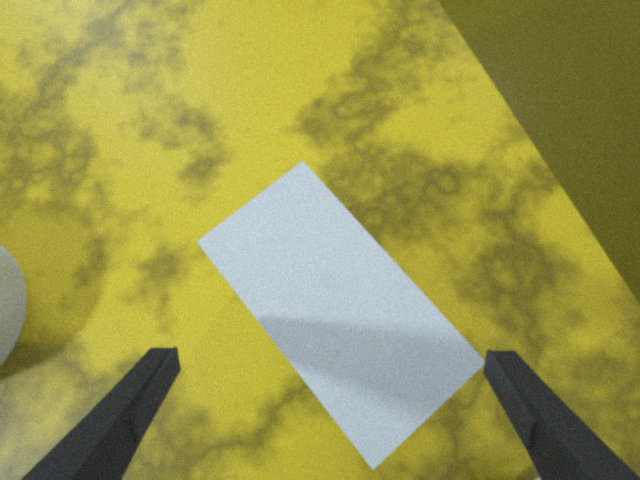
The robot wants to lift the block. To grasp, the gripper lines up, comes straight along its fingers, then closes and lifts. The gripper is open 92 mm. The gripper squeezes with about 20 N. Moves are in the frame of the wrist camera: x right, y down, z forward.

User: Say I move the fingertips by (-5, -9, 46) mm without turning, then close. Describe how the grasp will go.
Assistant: A finger hits the block on the way in.

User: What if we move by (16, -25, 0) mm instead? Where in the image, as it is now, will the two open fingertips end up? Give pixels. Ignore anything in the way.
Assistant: (230, 277) and (536, 278)
